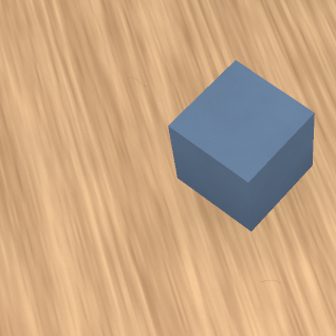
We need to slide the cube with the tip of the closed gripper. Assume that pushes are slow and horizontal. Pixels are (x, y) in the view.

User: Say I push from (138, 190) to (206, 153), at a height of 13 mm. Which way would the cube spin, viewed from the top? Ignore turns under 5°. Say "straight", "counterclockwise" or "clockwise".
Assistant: clockwise
